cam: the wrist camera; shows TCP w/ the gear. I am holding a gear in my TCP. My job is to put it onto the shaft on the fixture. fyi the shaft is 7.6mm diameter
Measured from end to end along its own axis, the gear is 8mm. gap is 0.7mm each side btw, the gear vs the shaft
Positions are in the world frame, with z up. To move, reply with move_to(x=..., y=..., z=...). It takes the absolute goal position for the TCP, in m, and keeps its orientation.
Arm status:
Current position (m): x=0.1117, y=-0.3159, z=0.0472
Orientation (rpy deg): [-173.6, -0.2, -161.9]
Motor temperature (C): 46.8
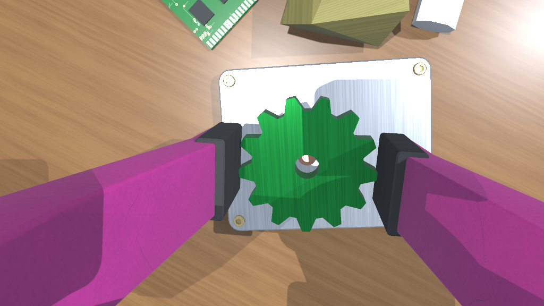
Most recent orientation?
[-173.6, -0.2, -161.9]
